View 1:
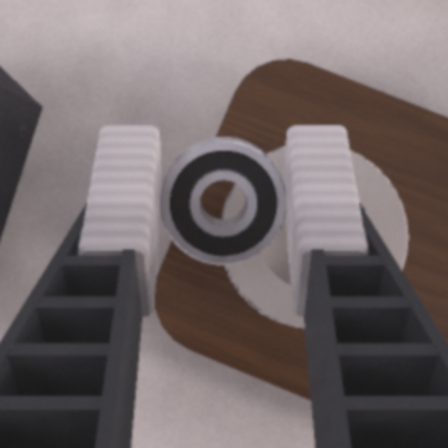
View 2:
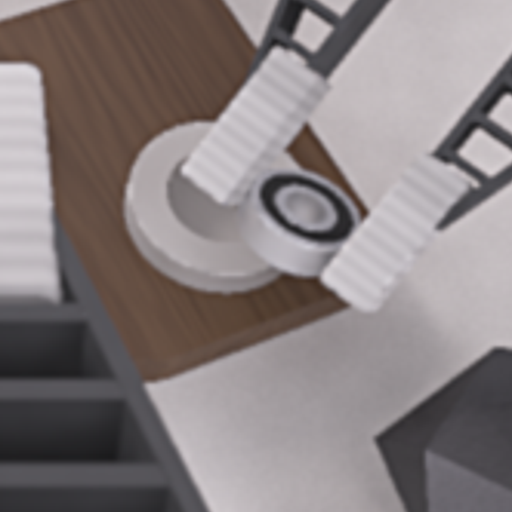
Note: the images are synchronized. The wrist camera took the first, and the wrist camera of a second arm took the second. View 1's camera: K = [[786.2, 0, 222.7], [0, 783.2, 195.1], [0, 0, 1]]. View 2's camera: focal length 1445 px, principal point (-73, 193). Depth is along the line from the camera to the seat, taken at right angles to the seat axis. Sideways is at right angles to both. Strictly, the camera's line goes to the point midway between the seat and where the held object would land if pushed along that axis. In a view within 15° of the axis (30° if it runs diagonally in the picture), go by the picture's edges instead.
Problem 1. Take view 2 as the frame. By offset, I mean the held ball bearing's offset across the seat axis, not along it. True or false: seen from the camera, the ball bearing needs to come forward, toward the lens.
False
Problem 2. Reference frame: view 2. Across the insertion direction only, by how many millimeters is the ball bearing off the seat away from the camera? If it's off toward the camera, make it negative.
-10.1 mm
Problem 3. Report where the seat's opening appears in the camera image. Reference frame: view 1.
(314, 233)
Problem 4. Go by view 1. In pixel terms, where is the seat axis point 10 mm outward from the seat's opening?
(320, 227)
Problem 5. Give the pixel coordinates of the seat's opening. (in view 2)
(221, 195)
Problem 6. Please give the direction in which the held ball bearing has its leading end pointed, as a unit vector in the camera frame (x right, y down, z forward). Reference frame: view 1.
[-0.02, -0.17, 0.99]
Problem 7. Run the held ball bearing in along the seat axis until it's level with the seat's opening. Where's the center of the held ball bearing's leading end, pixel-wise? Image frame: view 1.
(222, 207)
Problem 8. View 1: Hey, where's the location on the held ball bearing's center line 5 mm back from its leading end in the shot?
(223, 202)
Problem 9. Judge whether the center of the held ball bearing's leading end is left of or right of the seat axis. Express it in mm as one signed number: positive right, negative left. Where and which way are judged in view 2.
14.3
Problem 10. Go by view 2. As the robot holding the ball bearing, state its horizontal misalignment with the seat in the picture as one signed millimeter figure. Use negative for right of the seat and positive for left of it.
-14.3 mm
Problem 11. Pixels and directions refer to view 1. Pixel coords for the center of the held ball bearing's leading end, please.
(222, 197)
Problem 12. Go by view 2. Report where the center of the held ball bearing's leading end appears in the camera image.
(291, 233)
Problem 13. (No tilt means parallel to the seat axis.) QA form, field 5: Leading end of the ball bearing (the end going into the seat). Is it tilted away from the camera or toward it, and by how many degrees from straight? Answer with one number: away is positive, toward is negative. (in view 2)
-18°
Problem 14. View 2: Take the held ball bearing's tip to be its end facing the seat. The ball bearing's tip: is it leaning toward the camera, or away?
toward
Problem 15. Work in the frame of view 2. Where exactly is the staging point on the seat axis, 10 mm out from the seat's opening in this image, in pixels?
(232, 166)
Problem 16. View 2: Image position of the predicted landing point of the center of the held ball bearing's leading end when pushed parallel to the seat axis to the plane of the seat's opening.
(275, 266)
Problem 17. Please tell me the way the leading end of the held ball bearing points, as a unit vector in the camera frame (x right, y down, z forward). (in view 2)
[-0.23, 0.71, 0.67]
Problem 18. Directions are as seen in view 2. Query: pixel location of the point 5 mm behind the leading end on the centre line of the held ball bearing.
(302, 213)
